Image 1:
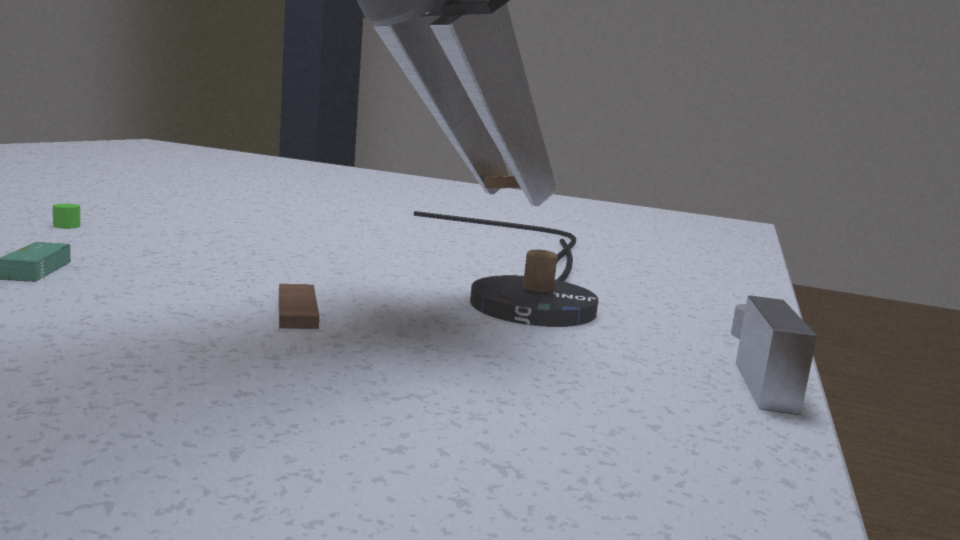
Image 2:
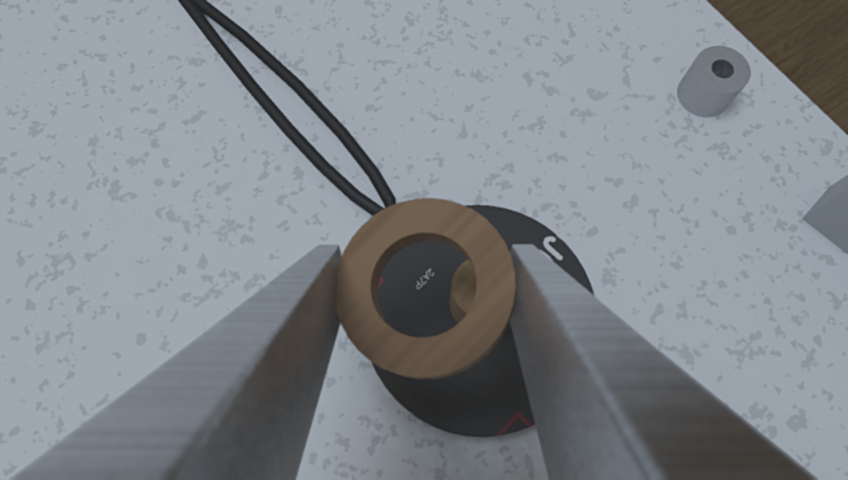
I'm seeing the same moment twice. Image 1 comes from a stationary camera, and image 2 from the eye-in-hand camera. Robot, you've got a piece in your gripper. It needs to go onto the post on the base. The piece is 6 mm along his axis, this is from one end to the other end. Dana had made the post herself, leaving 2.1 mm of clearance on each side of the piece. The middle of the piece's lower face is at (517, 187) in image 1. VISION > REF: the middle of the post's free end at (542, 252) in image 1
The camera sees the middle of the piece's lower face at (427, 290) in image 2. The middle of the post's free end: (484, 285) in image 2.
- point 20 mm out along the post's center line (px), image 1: (546, 218)
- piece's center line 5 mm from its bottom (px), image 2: (423, 285)
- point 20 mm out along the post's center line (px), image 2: (490, 264)
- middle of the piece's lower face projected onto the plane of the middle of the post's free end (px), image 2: (428, 323)
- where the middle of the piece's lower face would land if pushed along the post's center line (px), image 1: (511, 247)
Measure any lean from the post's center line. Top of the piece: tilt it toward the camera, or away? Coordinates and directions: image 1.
Toward
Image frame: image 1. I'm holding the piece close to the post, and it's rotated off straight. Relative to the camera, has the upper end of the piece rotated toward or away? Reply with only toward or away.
away
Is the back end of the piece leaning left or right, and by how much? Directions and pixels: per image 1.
Left, 8°
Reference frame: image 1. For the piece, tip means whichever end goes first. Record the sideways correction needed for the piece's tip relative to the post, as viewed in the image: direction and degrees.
Left, 8°
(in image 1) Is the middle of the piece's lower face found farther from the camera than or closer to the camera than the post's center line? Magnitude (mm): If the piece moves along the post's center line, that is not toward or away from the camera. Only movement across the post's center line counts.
farther, 4.7 mm
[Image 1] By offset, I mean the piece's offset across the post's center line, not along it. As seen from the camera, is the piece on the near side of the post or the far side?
far
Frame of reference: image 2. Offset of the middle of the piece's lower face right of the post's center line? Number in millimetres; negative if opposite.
-15.6
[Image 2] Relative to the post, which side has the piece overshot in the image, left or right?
Left
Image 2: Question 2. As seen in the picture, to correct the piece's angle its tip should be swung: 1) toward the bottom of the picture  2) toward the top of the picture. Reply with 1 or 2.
1
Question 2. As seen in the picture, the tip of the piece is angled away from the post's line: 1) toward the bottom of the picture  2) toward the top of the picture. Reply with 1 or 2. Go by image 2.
2
